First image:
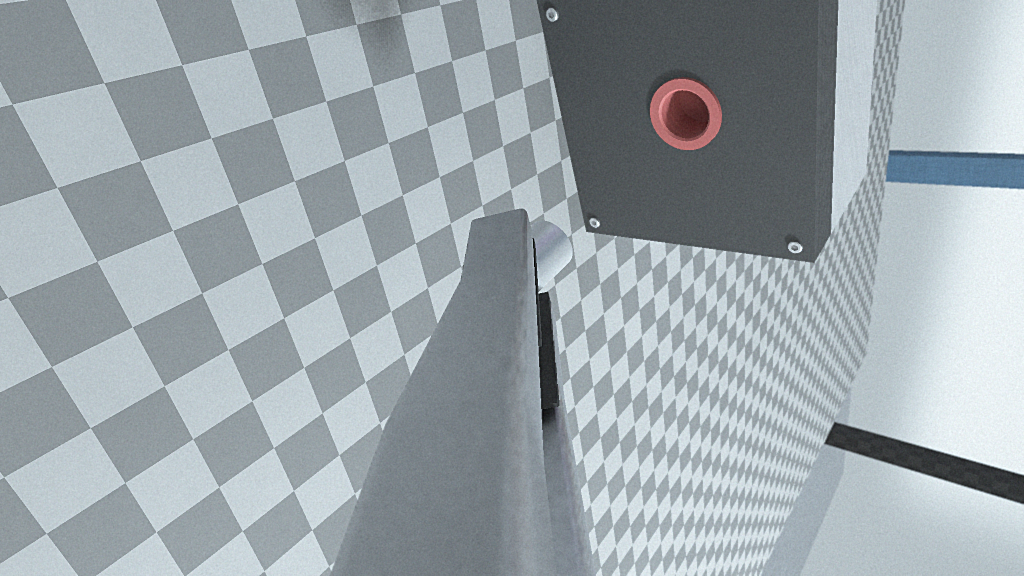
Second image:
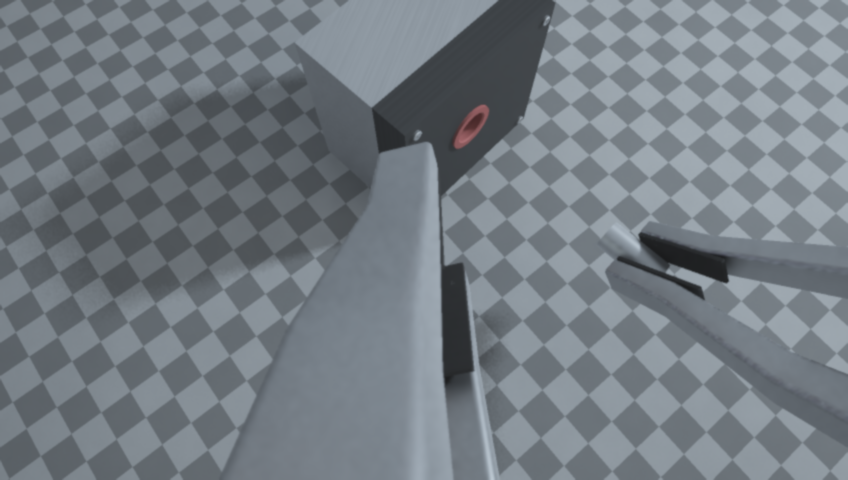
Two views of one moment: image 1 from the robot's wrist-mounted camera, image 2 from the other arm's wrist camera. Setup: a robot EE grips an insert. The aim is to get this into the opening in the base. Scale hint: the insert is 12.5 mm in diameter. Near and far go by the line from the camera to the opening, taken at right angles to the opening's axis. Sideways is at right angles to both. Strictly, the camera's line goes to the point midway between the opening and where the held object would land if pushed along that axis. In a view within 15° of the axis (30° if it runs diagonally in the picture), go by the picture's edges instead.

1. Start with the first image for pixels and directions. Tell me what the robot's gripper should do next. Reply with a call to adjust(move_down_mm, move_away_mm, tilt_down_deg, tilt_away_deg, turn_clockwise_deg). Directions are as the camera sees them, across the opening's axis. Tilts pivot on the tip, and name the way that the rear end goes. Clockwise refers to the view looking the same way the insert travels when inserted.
adjust(-0.9, 0.1, 0, 0, 0)
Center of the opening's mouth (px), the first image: x=683, y=115
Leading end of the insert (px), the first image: x=550, y=243
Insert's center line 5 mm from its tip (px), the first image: x=538, y=254
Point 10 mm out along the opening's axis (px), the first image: x=669, y=129
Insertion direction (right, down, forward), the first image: [0.59, -0.56, 0.58]
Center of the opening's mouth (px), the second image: x=471, y=128
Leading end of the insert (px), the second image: x=606, y=233
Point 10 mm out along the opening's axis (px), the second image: x=488, y=141
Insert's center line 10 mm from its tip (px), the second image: x=625, y=249
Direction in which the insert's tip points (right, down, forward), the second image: [-0.72, -0.65, 0.26]
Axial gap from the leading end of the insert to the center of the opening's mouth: 74.7 mm
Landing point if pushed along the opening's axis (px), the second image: x=472, y=126
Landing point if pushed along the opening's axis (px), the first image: x=686, y=117
